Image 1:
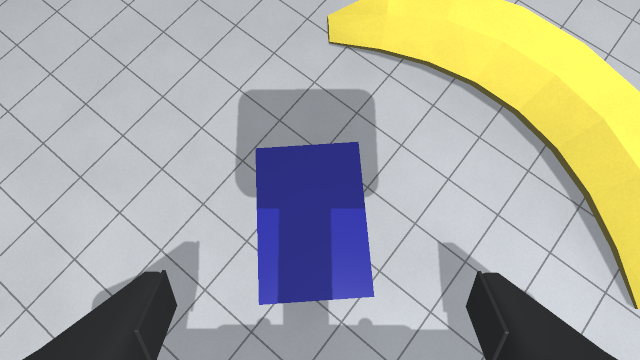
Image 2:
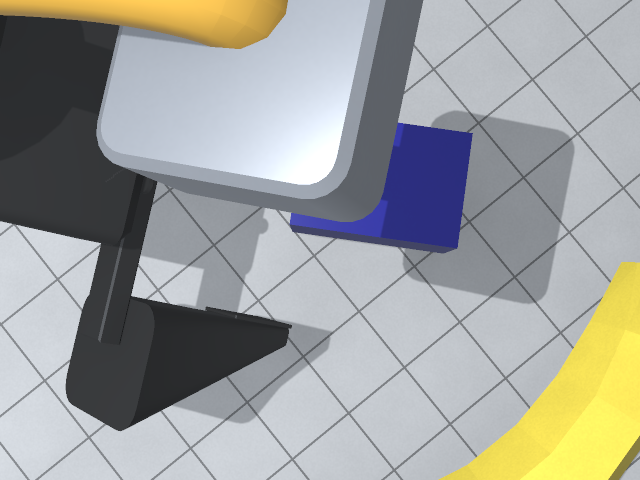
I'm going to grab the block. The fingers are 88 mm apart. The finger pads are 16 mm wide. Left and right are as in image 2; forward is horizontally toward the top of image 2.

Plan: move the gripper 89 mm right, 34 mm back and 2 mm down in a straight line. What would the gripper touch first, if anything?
The banana
